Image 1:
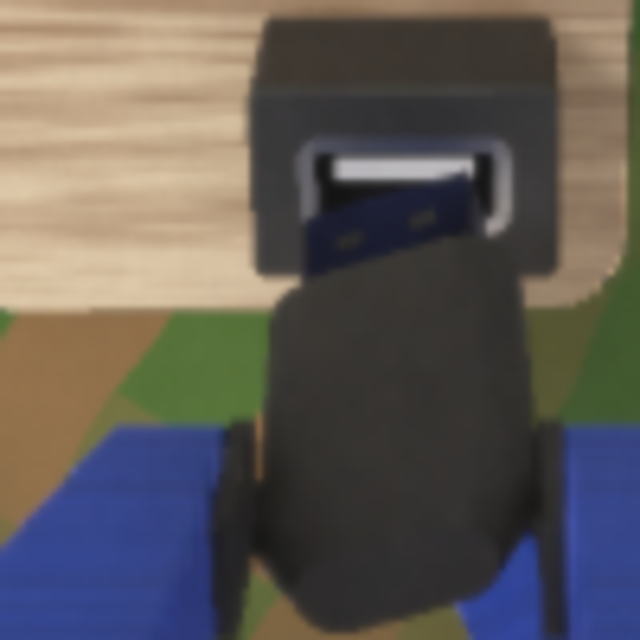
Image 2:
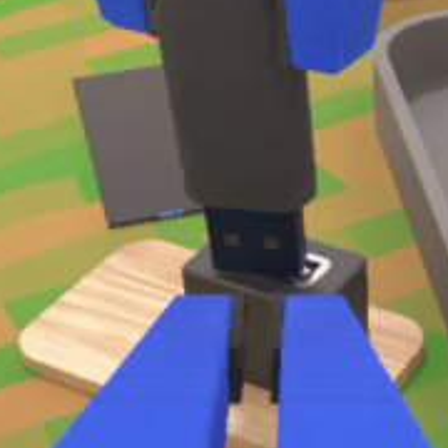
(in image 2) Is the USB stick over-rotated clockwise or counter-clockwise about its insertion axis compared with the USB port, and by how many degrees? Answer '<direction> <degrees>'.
counter-clockwise 17.9

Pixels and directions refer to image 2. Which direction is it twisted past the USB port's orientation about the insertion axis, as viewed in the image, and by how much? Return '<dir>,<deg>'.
counterclockwise,17.9

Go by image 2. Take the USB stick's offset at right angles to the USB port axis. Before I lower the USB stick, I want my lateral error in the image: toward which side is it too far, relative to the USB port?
The left.

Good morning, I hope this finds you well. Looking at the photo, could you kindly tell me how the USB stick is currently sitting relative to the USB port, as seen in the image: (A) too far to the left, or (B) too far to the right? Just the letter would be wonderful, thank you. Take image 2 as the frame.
A

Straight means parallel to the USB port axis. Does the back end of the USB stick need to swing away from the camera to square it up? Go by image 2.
Yes

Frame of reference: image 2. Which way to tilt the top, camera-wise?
Away from the camera.

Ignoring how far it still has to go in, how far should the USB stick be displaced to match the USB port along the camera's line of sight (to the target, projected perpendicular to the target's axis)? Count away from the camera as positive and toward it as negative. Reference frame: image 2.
+1.4 mm

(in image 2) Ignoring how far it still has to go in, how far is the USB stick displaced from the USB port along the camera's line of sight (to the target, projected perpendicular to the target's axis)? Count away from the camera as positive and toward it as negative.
-1.4 mm

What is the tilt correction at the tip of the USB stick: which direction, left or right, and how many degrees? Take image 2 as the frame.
Left, 2.1°

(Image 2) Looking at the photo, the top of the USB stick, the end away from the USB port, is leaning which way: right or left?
left

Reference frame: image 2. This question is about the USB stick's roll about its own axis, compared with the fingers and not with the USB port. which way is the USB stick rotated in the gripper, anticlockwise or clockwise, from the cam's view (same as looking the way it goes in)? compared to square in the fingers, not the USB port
anticlockwise

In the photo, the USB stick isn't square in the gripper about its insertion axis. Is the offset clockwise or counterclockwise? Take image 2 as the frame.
Counterclockwise

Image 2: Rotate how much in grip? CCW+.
-17.8°
